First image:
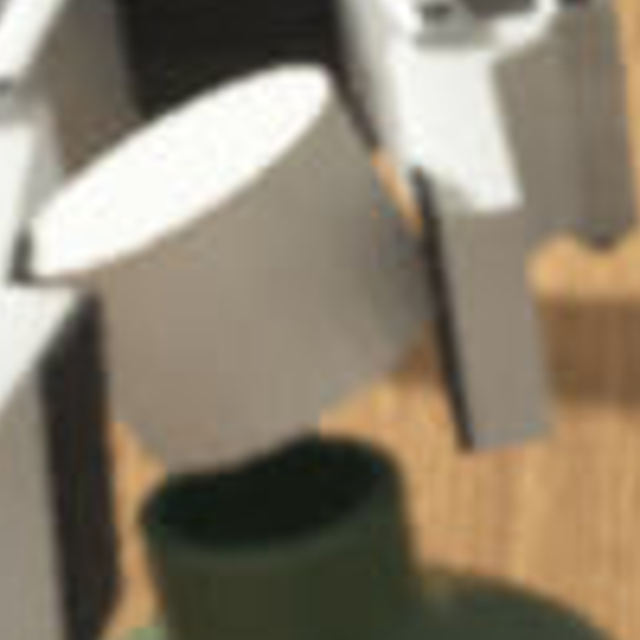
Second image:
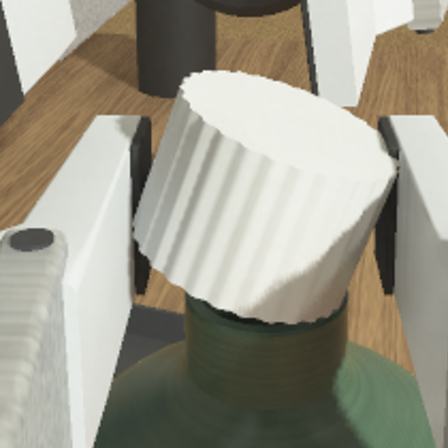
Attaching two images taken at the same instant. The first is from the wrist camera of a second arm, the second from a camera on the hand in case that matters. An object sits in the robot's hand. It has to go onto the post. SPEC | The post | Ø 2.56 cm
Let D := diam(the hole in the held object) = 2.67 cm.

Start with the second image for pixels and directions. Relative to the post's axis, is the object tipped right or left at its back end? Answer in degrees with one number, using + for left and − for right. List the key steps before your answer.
Lower end at (239, 254)
20 mm back along its center line: (286, 134)
If it were straight, that would be at (238, 125)
The difference has a component of 48.3 px right
At about 7.12 px/mm, that's 48.3 / 7.12 = 6.8 mm
Its back end leans asin(6.8 / 20) = 20° that way, so its lower end points left
Final answer: -20

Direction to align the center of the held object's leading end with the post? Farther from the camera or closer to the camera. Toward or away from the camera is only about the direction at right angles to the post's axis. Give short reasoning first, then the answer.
The second image: lower end at (239, 254), post at (266, 288)
The first image: lower end at (290, 362), post at (268, 490)
Let g be the gap along the axis, d the offset away from the second image's camera, and s the offset to the right in the second image
s ≈ -4.1 mm
In the second image it looks 4.9 mm out along the axis: 0.87 g + 0.5 d + 0.01 s = 4.9
In the first image it looks 11.4 mm out along the axis: 0.89 g - 0.45 d + 0.02 s = 11.4
Solving: g = 9.5 mm, d = -6.7 mm
Final answer: farther

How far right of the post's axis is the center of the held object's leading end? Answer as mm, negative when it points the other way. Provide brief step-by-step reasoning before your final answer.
Lower end at (239, 254), post at (266, 288)
Gap along the axis ≈ 9.5 mm
Pushed straight on, it lands at (239, 311)
Its miss has a component of 26.7 px left
Scale that way ≈ 6.56 px/mm
Offset = 26.7 / 6.56 = 4.1 mm
Final answer: -4.1

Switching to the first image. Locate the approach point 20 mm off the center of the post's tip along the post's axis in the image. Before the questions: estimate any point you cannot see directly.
(229, 293)

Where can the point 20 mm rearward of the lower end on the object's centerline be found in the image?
(182, 186)

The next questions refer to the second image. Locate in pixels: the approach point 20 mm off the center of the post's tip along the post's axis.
(266, 170)

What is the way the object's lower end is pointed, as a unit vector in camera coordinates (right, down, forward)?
[-0.34, 0.90, 0.28]

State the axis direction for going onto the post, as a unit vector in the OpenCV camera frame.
[0.00, 0.96, 0.29]

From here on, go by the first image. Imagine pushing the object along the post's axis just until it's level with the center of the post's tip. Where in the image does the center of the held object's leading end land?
(307, 452)

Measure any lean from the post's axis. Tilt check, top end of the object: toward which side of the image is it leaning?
Left

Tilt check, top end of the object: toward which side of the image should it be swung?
Right
